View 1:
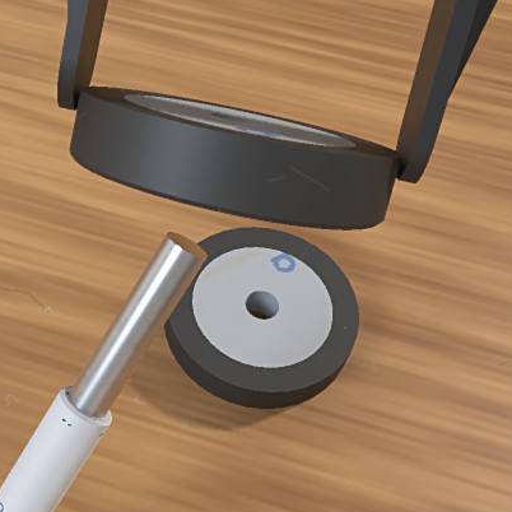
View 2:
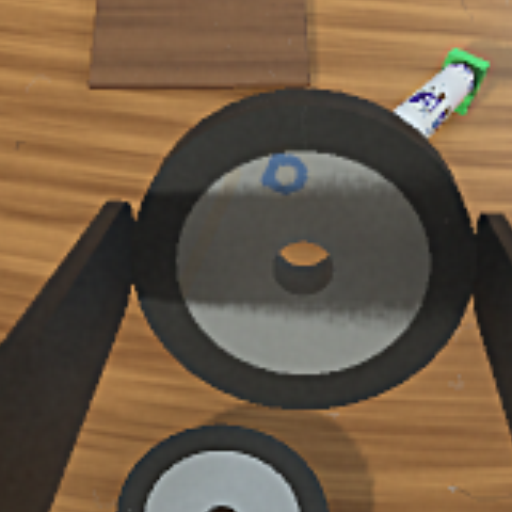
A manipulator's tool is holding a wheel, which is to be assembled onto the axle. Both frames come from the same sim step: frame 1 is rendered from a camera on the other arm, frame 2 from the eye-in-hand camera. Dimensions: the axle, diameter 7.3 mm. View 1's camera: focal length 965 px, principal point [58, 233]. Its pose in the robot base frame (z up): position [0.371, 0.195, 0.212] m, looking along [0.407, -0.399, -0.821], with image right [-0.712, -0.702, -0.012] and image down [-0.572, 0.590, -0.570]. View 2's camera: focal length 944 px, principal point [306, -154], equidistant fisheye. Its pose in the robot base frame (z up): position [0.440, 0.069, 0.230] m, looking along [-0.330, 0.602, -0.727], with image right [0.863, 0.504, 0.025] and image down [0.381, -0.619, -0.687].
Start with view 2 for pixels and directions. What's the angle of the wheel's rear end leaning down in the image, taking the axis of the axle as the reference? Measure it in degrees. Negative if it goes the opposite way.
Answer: +3.8
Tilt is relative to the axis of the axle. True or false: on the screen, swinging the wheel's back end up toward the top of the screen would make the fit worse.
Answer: False
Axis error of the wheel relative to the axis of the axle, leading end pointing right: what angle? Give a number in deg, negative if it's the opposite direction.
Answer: -18.3
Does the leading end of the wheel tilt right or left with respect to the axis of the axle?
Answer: Left
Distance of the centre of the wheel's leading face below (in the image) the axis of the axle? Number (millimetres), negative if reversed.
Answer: +3
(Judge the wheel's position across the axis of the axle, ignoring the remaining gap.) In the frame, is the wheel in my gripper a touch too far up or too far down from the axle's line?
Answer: down
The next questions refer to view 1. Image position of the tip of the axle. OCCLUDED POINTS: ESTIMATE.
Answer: [187, 244]
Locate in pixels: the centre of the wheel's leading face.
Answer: [222, 185]
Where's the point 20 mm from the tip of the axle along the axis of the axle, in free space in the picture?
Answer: [256, 135]
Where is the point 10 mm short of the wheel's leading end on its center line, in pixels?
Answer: [237, 122]
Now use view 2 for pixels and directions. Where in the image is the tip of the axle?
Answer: [325, 204]
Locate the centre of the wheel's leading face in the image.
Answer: [304, 240]
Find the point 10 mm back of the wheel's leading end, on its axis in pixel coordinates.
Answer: [303, 268]
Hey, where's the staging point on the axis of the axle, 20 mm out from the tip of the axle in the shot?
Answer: [281, 243]
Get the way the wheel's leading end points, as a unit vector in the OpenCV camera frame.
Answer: [0.01, 0.01, 1.00]
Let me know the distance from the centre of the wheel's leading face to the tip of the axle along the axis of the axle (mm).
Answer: 10
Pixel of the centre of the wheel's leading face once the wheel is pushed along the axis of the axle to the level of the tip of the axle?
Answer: [325, 220]
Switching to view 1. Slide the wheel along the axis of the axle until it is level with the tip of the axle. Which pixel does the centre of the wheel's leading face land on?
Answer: [188, 240]
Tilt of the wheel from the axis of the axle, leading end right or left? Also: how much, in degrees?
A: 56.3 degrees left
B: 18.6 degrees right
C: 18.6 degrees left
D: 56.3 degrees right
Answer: B
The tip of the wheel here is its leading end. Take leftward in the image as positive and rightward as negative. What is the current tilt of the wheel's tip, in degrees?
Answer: -18.6°
